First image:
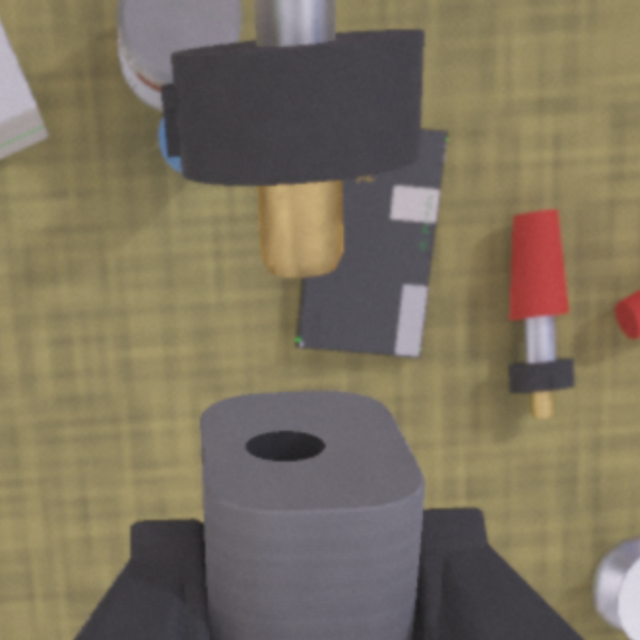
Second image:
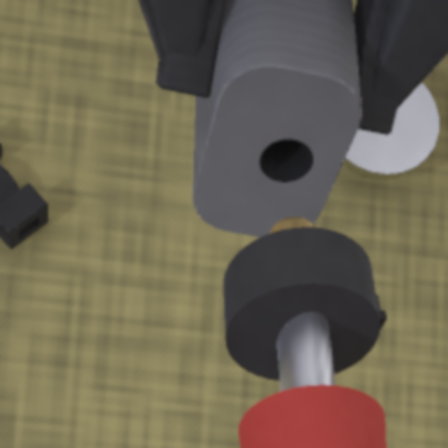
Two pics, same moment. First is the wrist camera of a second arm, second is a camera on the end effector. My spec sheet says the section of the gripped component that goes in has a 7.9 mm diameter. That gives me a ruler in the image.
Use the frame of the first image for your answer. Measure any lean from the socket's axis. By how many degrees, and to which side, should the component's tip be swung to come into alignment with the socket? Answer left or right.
3 degrees, left
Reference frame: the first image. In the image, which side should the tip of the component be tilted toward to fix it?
Left
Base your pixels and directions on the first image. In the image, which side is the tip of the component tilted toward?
Right
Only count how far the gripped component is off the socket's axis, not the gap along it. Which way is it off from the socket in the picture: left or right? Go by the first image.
Right
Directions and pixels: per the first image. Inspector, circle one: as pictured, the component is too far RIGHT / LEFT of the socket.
Right
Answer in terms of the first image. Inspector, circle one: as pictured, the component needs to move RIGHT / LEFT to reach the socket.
Left
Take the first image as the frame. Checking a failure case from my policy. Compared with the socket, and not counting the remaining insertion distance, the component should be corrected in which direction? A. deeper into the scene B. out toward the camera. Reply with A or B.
A
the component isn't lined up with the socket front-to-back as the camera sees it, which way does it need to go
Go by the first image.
back, away from the camera
